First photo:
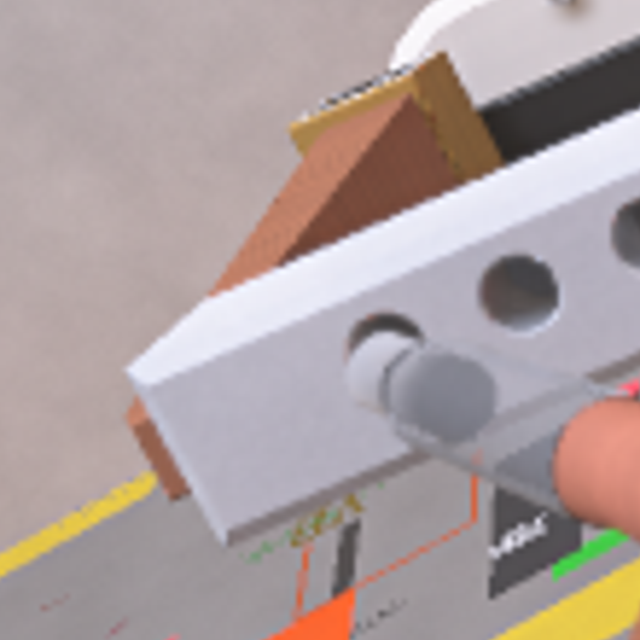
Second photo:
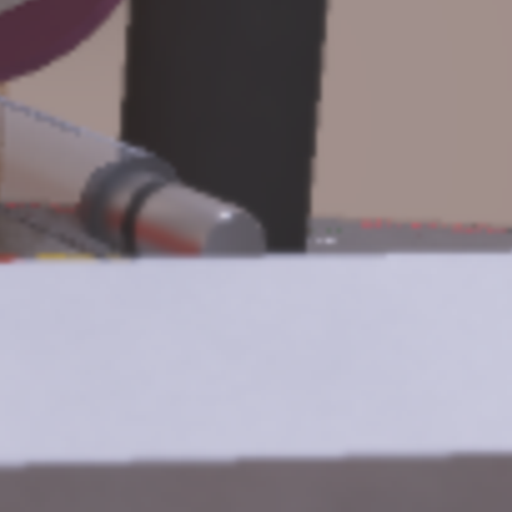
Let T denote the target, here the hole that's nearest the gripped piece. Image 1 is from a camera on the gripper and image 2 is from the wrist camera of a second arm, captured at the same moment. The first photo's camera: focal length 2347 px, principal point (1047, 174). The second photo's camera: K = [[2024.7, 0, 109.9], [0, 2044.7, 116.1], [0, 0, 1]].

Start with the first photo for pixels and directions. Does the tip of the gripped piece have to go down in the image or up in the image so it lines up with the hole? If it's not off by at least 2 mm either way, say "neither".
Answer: neither

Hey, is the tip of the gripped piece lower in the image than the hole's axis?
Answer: No

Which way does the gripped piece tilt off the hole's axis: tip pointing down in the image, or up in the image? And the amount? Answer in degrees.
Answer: Down, 5°

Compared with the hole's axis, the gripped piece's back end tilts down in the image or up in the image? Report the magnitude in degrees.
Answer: Up, 5°

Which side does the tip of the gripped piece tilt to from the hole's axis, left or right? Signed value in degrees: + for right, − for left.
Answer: -34
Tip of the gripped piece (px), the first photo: (384, 371)
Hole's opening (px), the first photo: (388, 352)
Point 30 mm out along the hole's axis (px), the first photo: (281, 484)
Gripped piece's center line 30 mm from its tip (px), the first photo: (559, 440)
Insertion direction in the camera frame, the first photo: [-0.04, -0.21, 0.98]
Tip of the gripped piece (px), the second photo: (232, 253)
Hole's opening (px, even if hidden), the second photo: (288, 341)
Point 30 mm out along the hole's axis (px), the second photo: (240, 128)
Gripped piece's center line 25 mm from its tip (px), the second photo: (23, 164)
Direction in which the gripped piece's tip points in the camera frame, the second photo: [0.59, 0.22, -0.78]
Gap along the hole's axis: 10 mm
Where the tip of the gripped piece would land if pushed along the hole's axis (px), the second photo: (248, 334)
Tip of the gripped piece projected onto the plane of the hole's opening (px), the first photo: (414, 333)

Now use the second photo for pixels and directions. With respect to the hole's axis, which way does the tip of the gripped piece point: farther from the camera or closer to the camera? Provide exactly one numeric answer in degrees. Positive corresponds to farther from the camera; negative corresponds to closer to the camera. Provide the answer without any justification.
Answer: -1
